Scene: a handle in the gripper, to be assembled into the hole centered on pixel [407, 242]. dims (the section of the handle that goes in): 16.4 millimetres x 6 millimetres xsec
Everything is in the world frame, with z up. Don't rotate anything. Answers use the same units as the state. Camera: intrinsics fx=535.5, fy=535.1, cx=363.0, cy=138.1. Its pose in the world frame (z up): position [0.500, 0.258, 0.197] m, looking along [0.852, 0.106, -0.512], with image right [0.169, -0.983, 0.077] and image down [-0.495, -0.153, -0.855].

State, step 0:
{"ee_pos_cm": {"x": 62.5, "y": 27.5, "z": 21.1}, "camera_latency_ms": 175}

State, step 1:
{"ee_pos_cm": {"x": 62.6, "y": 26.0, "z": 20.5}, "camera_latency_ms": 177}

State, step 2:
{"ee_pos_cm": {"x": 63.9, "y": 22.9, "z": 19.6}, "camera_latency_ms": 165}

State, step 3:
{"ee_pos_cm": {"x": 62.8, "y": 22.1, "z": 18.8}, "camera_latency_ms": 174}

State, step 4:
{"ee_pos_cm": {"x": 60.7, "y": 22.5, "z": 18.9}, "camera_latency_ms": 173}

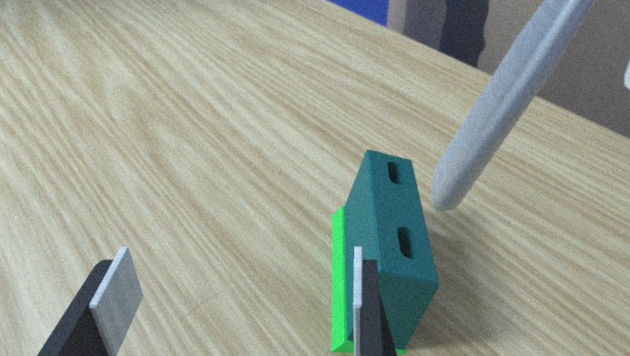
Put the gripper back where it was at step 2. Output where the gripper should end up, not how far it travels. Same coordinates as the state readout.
{"x": 63.9, "y": 22.9, "z": 19.6}
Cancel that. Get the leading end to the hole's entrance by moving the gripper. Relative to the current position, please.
{"x": 5.0, "y": 0.5, "z": -5.9}
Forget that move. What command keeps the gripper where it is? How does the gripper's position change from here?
{"x": 0.0, "y": 0.0, "z": 0.0}
